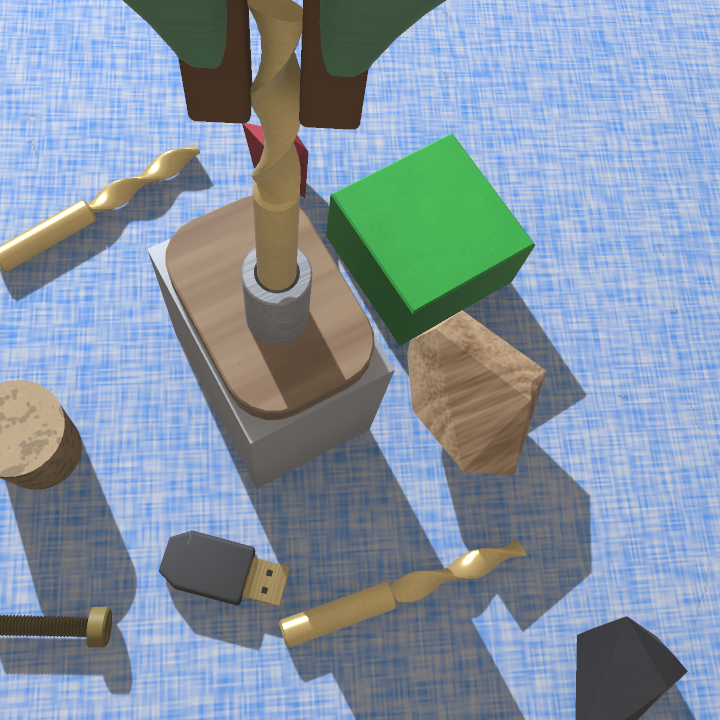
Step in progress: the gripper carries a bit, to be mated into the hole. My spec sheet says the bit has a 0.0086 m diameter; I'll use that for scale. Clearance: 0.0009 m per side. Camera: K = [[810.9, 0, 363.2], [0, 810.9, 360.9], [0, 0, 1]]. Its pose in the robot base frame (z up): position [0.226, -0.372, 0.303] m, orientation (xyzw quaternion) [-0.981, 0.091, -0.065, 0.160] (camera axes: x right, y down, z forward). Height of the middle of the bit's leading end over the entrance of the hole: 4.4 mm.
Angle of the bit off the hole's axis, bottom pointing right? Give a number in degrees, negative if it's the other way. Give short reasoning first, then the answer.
Bottom at (276, 273)
50 mm back along its center line: (275, 142)
If it were straight, that would be at (275, 142)
The difference has a component of 0.0 px left
At about 6.19 px/mm, that's 0.0 / 6.19 = 0.0 mm
Its upper end leans asin(0.0 / 50) = 0° that way
Final answer: 0

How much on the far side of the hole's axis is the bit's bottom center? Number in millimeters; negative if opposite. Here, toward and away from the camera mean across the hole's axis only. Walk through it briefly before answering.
Bottom at (276, 273), hole at (276, 272)
Gap along the axis ≈ 4.4 mm
Pushed straight in, it lands at (276, 282)
Its miss has a component of 10.1 px to the near side
Scale that way ≈ 4.03 px/mm
Offset = 10.1 / 4.03 = 2.5 mm
Final answer: -2.5

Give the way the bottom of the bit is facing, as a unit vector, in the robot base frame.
[0.00, 0.00, -1.00]

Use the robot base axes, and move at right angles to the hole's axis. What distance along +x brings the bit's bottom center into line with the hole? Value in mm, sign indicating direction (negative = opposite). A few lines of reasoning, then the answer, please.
Move right ≈ 0.0 mm, along [0.99, -0.16, 0.00]
Move to the far side ≈ 2.5 mm, along [0.16, 0.99, 0.00]
x: 0.0 × 0.99 + 2.5 × 0.16 = 0.4 mm
Final answer: +0.4

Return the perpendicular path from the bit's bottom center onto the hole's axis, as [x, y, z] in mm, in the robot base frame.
[0.4, 2.5, 0.0]

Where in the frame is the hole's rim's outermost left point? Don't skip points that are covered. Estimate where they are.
(253, 272)

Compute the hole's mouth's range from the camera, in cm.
18.6 cm

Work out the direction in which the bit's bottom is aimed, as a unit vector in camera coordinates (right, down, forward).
[-0.10, 0.33, 0.94]

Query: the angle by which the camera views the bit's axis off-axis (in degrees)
25 deg

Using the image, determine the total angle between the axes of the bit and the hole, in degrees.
0 deg
